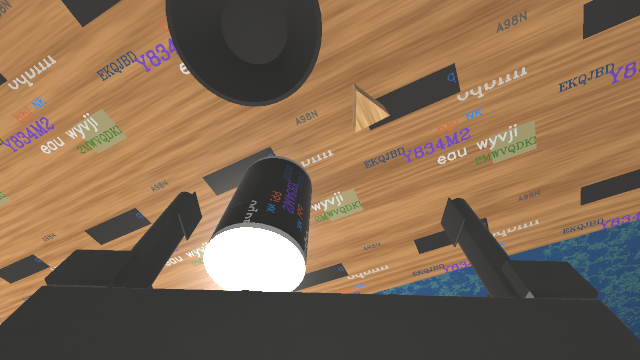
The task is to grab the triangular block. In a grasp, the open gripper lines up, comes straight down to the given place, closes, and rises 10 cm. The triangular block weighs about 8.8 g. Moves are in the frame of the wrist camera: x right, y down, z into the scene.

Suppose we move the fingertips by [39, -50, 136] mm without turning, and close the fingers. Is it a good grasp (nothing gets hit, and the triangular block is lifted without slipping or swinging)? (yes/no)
no
